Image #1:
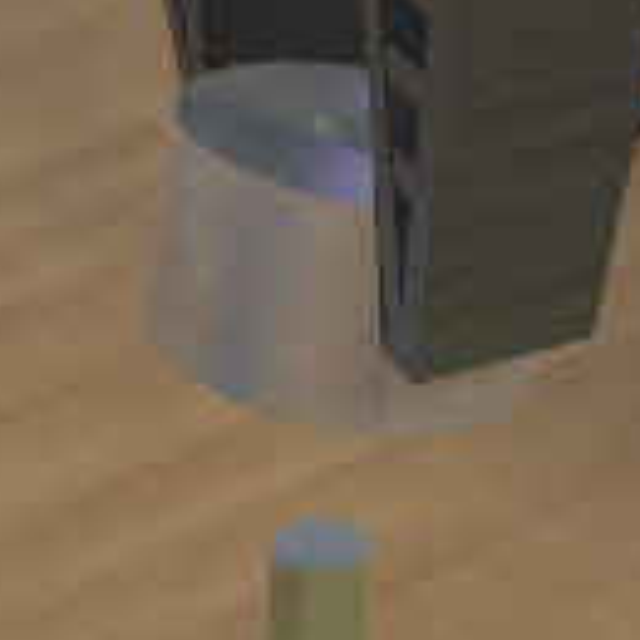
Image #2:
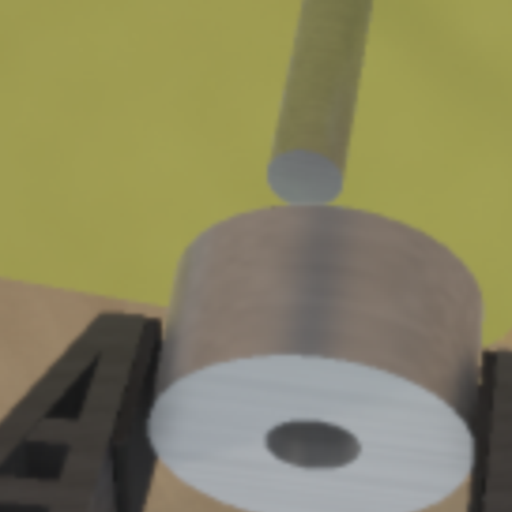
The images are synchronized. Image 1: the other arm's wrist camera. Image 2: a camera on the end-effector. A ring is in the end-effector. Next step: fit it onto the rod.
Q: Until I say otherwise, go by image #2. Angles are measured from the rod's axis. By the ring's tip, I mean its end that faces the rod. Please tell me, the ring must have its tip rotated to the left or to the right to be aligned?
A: To the right.
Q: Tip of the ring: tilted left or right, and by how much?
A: Left by 2°
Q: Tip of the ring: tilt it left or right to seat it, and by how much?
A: Right by 2°
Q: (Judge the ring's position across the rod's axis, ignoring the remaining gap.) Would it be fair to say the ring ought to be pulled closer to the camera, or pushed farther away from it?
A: pulled
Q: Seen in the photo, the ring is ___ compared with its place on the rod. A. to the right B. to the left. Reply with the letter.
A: A
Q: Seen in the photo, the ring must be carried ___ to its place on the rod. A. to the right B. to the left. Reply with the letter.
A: B
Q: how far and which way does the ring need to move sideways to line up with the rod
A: 3.7 mm left
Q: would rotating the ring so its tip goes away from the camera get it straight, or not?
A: yes
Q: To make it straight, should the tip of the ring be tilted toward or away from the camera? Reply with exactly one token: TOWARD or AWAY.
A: AWAY
